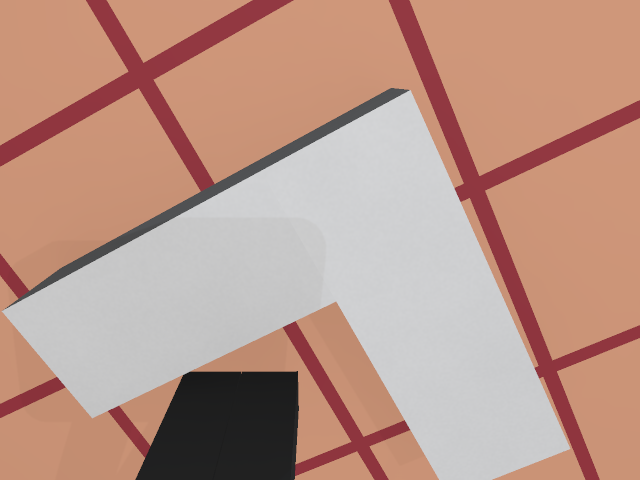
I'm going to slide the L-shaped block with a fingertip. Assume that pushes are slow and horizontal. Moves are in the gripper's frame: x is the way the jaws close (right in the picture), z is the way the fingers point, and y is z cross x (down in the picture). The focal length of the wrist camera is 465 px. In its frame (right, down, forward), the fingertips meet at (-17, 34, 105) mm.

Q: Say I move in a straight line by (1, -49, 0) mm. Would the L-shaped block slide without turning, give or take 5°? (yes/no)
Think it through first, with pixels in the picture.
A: The push goes from (242, 390) to (232, 176).
In the picture, it goes mostly up.
The center of mass is at (325, 293). Projected to the push's height, it's at (325, 299).
The push's line passes left of the center of mass.
Pushing up, left of the center of mass, turns it clockwise.
Answer: no
